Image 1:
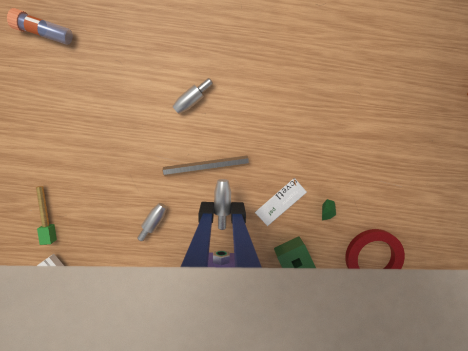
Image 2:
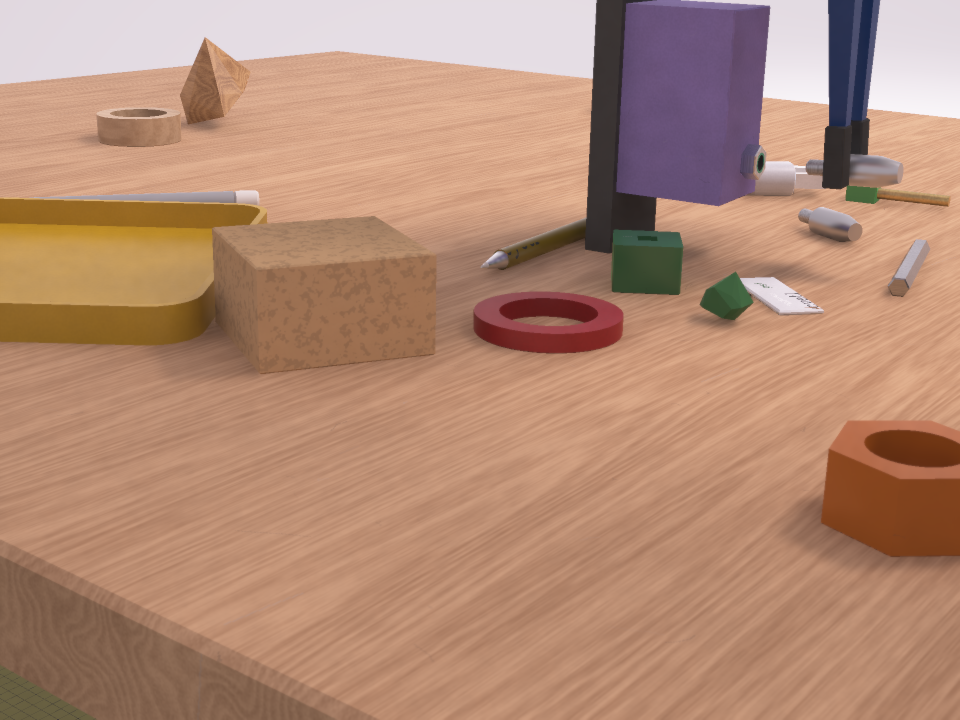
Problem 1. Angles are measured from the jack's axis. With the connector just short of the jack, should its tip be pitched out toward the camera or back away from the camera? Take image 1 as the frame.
Out toward the camera
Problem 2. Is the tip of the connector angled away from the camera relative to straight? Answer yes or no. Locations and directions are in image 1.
yes
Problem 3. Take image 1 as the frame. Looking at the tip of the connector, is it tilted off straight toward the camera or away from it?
Away
